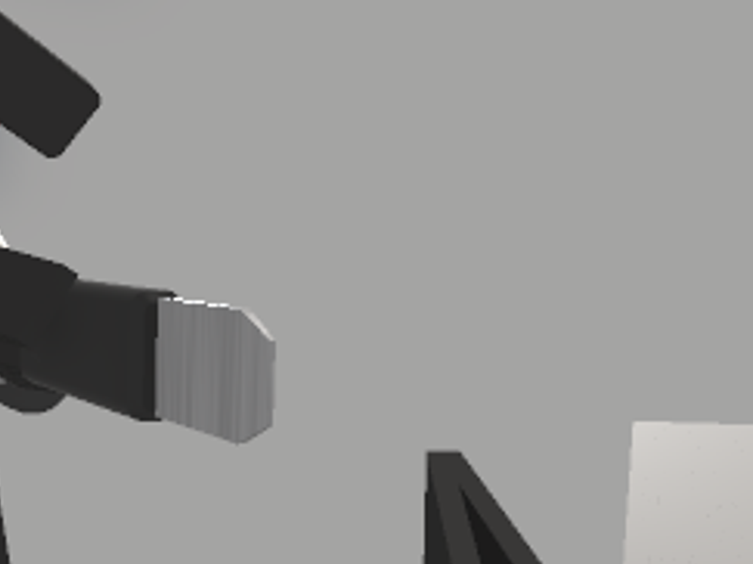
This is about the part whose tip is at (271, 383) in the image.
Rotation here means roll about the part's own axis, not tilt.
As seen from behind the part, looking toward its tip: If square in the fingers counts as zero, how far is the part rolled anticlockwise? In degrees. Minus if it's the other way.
-32
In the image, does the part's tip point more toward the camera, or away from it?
Toward
